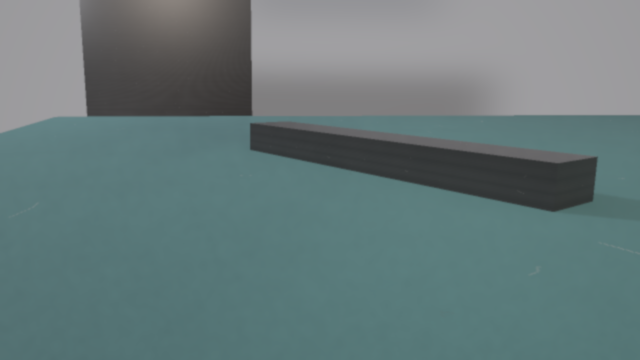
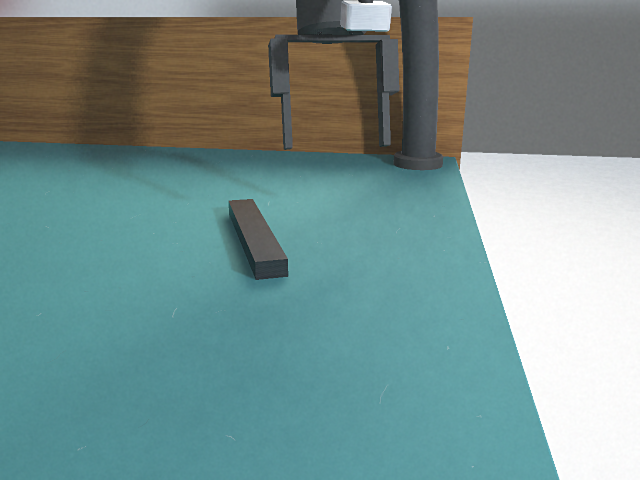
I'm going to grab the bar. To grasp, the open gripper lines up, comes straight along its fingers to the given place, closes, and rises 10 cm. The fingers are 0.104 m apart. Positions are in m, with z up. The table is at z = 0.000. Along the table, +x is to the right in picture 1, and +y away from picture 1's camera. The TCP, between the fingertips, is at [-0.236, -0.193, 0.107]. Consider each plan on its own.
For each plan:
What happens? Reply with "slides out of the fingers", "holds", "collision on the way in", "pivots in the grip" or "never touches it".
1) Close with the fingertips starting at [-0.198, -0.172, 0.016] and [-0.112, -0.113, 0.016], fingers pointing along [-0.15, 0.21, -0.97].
holds
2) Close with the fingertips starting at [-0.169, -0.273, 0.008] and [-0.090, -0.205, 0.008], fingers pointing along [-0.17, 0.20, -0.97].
collision on the way in
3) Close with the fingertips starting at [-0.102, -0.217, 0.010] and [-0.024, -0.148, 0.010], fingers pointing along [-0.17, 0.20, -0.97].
collision on the way in
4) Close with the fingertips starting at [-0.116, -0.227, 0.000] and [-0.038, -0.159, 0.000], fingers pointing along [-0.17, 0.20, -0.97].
collision on the way in
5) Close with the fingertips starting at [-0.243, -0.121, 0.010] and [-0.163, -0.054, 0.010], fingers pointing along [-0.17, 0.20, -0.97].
holds
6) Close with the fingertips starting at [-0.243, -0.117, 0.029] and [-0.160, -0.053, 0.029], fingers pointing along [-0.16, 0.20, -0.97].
never touches it
